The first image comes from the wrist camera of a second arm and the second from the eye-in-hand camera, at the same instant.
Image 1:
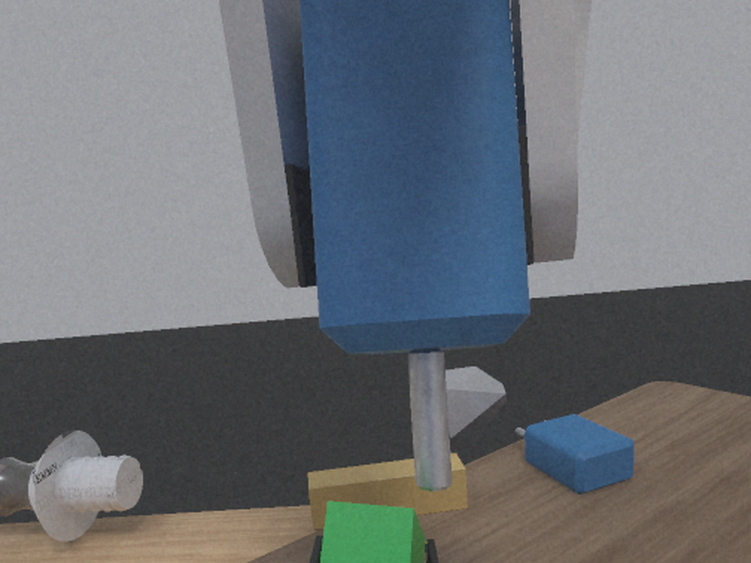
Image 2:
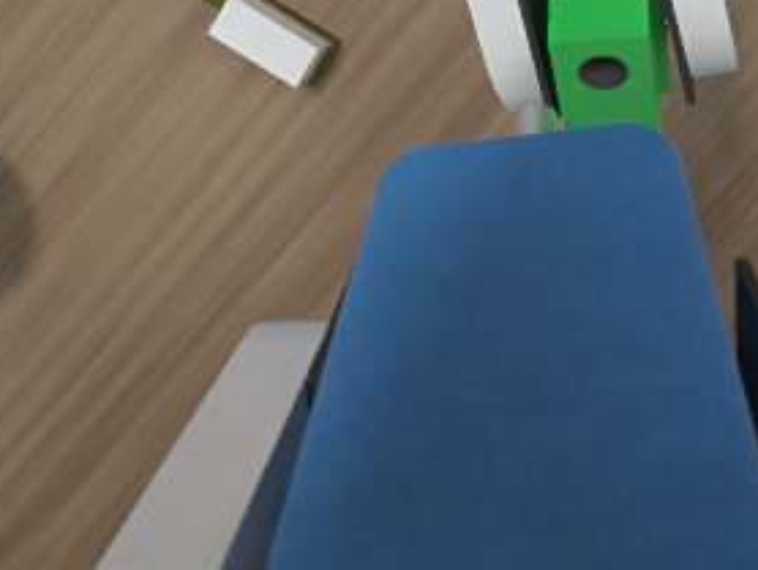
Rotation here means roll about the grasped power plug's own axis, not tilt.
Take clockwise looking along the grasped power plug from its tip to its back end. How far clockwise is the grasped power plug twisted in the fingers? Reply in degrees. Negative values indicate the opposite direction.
6.6
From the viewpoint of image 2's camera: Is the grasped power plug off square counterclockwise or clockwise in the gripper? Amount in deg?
Counterclockwise, 6.6°
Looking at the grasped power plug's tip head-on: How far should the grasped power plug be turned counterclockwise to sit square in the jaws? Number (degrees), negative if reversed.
6.6
